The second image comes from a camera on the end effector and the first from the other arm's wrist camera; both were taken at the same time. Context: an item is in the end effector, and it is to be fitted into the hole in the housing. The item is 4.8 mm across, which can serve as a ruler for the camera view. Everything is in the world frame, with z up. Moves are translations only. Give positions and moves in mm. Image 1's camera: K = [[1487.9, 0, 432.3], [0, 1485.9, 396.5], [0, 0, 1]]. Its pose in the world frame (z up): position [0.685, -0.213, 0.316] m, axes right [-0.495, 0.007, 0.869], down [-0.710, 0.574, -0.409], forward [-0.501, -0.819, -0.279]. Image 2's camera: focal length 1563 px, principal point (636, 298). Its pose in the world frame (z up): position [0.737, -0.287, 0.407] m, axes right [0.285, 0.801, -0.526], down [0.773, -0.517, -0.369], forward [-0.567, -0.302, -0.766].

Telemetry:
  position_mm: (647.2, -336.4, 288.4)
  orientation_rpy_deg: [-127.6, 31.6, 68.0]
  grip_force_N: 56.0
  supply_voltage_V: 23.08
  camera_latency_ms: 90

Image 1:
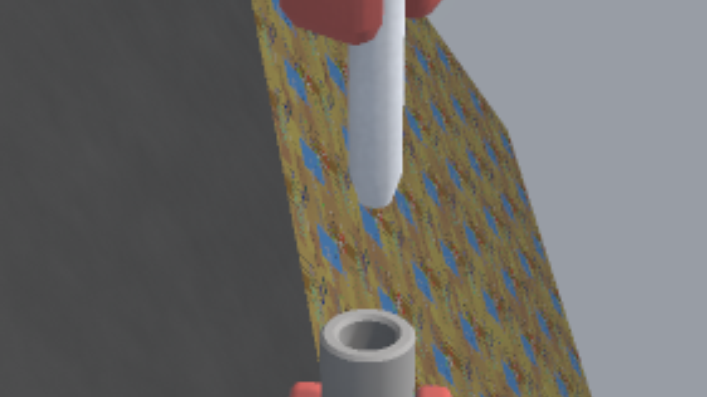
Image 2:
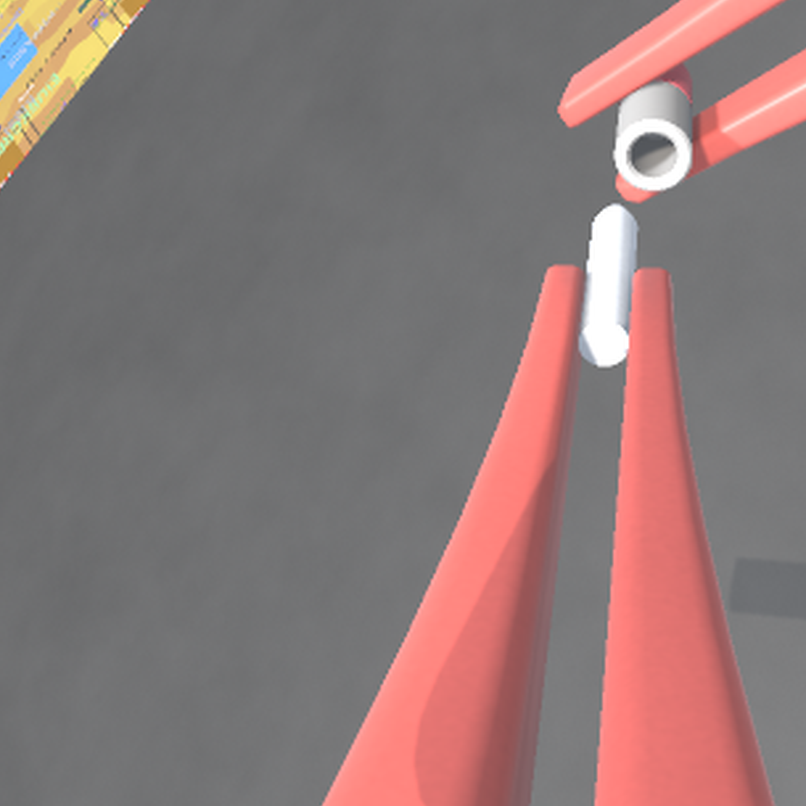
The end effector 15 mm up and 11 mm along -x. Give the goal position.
(636.2, -336.4, 303.4)

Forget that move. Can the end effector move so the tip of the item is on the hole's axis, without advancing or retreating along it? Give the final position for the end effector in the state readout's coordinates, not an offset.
(647.5, -332.0, 287.9)
